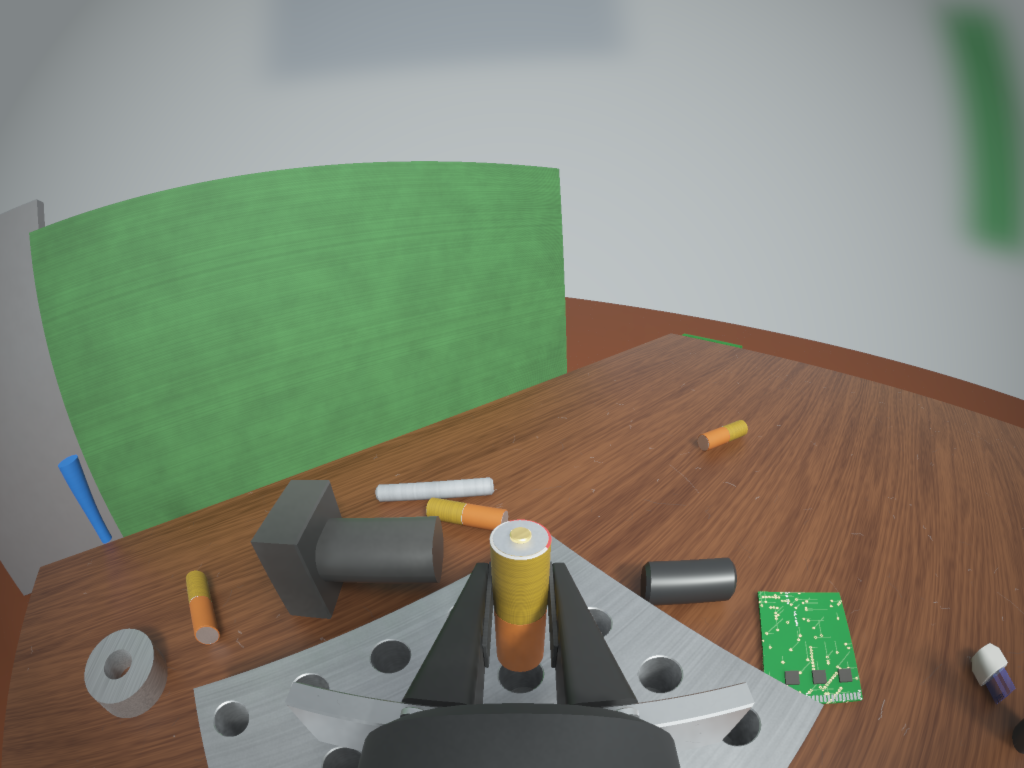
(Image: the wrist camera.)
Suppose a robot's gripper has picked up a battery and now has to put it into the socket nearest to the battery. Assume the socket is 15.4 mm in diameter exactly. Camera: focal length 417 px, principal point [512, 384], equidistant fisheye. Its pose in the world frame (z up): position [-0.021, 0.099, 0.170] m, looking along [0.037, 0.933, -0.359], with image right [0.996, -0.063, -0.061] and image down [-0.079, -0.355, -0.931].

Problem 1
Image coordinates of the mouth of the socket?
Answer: [520, 673]
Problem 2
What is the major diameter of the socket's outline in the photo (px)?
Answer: 45
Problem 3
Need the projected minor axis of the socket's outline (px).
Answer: 36
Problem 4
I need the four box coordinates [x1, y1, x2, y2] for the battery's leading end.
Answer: [496, 635, 543, 672]
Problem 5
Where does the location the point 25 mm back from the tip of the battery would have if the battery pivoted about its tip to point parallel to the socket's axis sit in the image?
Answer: [515, 606]
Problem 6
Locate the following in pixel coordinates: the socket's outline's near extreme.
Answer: [522, 692]
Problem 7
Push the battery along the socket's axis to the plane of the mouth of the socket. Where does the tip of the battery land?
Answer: [522, 681]
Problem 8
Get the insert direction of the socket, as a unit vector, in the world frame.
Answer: [0.00, 0.00, -1.00]
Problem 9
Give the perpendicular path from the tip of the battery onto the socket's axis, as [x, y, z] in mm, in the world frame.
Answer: [-0.5, 3.3, 0.0]
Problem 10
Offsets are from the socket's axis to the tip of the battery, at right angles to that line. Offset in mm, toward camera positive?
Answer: 3 mm
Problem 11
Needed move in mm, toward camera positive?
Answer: -3 mm
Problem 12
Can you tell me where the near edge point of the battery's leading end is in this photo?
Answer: [522, 672]
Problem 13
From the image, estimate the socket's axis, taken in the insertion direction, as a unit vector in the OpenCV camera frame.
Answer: [0.06, 0.93, 0.36]
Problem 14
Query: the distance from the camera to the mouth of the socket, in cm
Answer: 15.5 cm
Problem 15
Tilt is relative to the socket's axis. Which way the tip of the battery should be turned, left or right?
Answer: It should be turned to the right.
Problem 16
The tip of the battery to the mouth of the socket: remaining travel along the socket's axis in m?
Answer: 0.019 m
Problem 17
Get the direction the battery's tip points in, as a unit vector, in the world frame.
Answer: [-0.05, -0.01, -1.00]
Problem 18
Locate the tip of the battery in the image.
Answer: [520, 653]
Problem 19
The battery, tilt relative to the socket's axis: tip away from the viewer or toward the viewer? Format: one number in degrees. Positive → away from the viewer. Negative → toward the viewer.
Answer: -1
